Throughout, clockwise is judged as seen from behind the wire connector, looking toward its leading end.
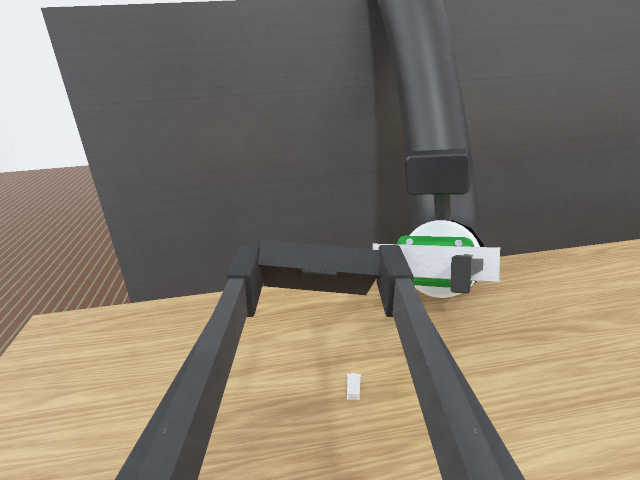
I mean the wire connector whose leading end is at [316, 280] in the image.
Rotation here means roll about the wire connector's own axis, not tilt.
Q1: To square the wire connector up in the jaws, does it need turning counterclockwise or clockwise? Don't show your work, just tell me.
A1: Counterclockwise
